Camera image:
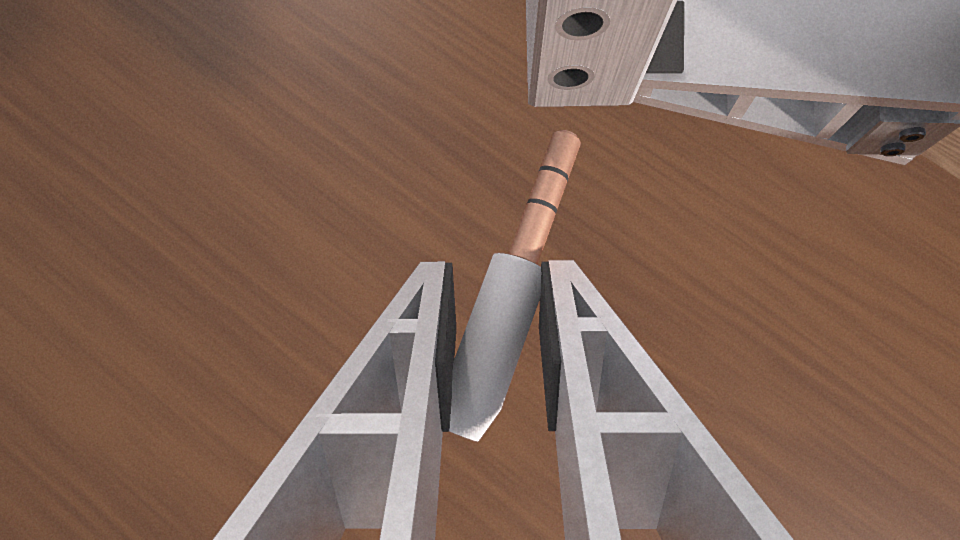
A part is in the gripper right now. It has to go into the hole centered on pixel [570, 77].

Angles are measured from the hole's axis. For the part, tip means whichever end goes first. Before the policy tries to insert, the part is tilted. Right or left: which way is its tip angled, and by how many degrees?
Right, 20.3 degrees

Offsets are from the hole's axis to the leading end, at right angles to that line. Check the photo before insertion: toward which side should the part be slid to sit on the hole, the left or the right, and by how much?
The right, 1.1 mm

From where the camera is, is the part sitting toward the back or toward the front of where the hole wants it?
back
